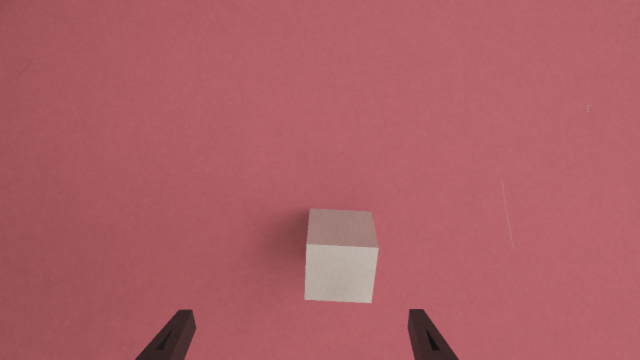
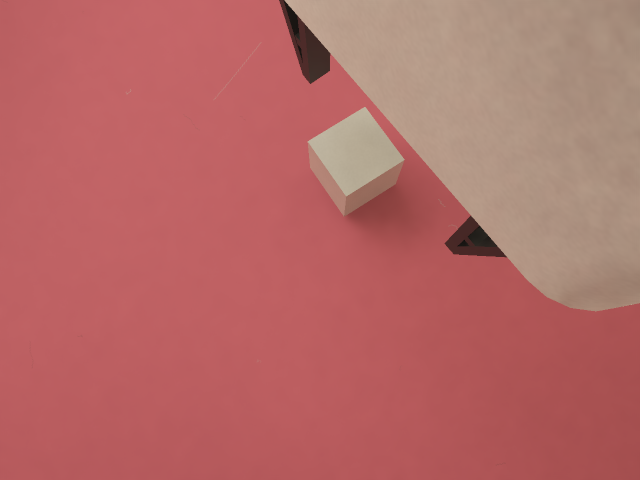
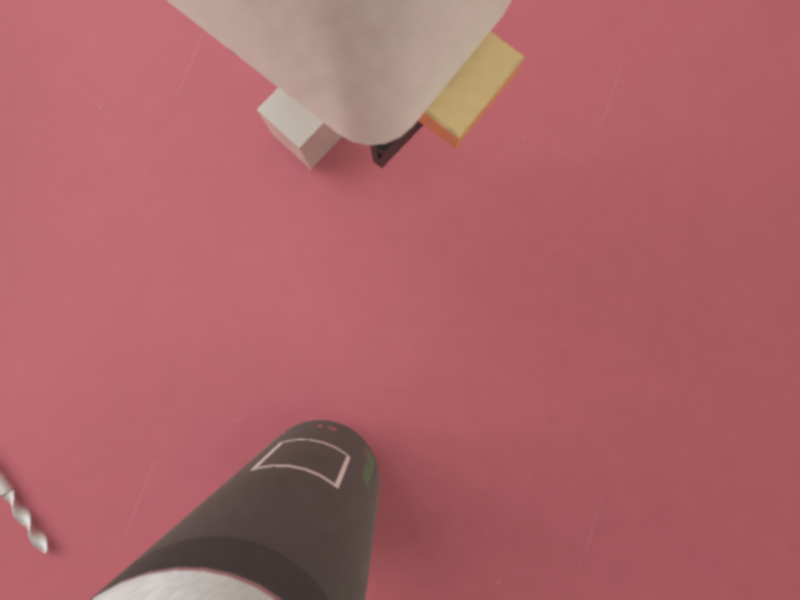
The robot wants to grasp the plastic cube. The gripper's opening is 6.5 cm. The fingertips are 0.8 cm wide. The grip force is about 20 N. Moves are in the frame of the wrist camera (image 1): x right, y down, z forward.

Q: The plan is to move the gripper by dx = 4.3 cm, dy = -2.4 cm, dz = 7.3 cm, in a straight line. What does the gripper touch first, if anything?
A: The table
